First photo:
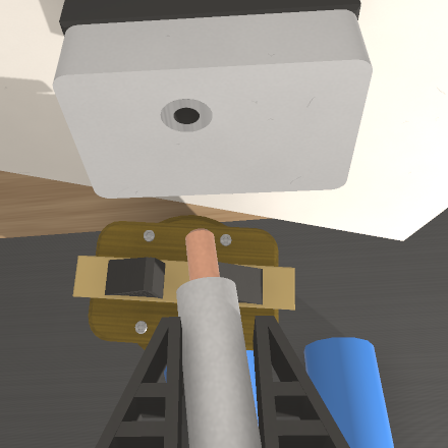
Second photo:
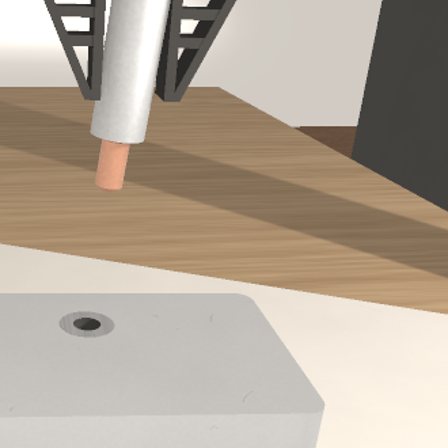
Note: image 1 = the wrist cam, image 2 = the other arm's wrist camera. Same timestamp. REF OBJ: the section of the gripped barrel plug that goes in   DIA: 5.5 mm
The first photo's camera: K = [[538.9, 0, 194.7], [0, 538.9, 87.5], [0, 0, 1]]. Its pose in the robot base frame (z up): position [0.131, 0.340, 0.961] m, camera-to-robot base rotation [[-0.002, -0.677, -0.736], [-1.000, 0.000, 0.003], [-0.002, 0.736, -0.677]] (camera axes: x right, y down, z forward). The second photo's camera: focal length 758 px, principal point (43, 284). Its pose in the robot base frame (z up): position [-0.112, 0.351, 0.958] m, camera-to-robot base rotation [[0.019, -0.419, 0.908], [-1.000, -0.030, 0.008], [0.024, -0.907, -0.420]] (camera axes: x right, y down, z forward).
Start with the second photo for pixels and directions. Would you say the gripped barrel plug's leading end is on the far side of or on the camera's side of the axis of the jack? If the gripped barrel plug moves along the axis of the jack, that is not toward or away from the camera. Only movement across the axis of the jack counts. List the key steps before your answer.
The second photo: tip at (107, 189), jack at (86, 324)
The first photo: tip at (199, 233), jack at (186, 115)
Let g be the gap along the axis, d the offset away from the second photo's camera, and s the offset to the right in the second photo
s ≈ 2.7 mm
In the second photo it looks 27.5 mm out along the axis: 0.89 g + 0.46 d = 27.5
In the first photo it looks 22.5 mm out along the axis: 0.77 g - 0.64 d + 0.03 s = 22.5
Solving: g = 30.2 mm, d = 1.3 mm
Answer: Far side

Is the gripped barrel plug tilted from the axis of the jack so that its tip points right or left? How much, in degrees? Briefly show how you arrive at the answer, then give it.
Tip at (107, 189)
30 mm back along its center line: (134, 35)
If it were straight, that would be at (117, 34)
The difference has a component of 17.5 px right
At about 5.39 px/mm, that's 17.5 / 5.39 = 3.2 mm
Its tail end leans asin(3.2 / 30) = 6° that way, so its tip points left
Answer: Left, 6°
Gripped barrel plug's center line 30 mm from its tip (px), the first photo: (220, 410)
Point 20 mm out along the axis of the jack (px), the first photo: (185, 190)
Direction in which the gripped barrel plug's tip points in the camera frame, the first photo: [-0.11, -0.73, 0.67]
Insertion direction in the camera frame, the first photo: [0.00, -0.74, 0.68]
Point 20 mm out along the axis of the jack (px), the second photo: (91, 238)
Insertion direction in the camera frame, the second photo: [-0.02, 0.91, 0.42]
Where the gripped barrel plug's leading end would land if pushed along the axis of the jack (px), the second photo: (99, 321)
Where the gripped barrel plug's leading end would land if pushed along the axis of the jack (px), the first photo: (198, 112)

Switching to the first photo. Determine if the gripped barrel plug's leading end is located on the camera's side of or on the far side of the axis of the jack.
Camera's side

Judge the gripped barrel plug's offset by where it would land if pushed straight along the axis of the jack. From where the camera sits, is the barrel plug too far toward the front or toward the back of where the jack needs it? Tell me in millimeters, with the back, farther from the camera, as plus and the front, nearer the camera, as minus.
-1.3 mm

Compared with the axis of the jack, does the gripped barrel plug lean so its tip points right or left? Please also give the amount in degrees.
Left, 6°
